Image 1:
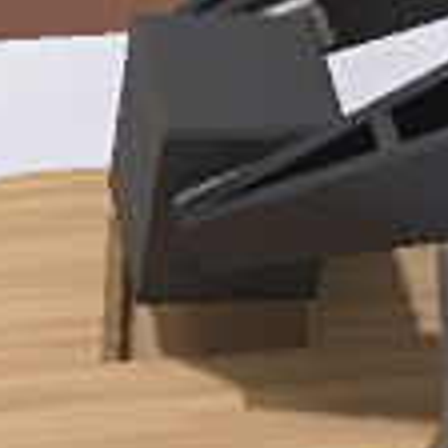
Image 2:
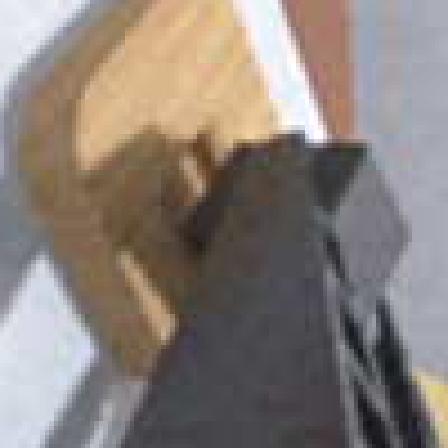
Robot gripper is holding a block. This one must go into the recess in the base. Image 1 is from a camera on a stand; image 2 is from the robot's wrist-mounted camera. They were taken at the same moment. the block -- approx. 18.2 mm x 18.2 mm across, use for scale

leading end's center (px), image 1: (210, 244)
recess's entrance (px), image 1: (212, 279)
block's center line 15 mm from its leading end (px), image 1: (229, 134)
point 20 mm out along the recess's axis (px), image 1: (190, 130)
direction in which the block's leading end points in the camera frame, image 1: [-0.23, 0.72, 0.66]
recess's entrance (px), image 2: (211, 215)
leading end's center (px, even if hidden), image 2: (232, 228)
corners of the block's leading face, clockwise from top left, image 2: (233, 146), (280, 223), (230, 308), (177, 232)
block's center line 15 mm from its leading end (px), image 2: (317, 235)
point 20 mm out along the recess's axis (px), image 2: (338, 204)
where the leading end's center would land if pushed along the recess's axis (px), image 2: (217, 229)
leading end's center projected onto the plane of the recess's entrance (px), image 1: (213, 262)
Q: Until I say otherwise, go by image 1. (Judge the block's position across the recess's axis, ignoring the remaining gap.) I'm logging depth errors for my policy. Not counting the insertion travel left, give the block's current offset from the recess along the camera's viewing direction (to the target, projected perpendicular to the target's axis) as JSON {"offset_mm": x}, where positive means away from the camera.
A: {"offset_mm": 2.6}
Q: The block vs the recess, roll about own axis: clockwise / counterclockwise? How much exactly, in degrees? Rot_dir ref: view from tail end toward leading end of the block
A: 11° counterclockwise
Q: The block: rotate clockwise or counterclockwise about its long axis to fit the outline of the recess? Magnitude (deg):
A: 11° clockwise
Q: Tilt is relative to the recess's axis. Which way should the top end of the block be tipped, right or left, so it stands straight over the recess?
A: It should be tipped left.
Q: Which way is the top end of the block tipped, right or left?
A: It's tipped right.
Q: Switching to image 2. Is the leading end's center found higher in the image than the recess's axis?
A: no
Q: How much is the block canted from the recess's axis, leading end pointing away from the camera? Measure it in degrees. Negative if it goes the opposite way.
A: 11
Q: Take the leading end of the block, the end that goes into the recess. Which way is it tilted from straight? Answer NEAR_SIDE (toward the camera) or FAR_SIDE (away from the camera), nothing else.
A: FAR_SIDE
